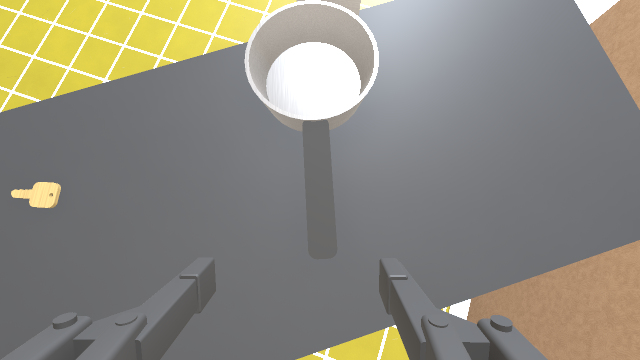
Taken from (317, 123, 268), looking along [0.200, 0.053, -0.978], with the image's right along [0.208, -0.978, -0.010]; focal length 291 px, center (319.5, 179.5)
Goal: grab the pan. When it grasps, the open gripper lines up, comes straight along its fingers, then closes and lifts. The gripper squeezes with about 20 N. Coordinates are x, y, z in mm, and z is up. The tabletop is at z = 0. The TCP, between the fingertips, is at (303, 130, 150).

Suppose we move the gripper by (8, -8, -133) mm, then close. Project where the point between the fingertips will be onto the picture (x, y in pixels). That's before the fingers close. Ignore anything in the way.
(322, 249)

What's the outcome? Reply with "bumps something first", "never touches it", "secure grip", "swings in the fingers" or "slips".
swings in the fingers

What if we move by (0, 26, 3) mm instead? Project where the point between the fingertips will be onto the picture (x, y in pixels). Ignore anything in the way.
(229, 260)

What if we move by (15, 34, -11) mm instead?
(230, 220)

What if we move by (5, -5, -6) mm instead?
(313, 263)

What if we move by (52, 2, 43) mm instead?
(319, 100)

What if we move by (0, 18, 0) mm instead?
(252, 264)

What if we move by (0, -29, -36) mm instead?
(359, 279)

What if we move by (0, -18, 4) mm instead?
(344, 285)

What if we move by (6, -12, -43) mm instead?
(328, 258)
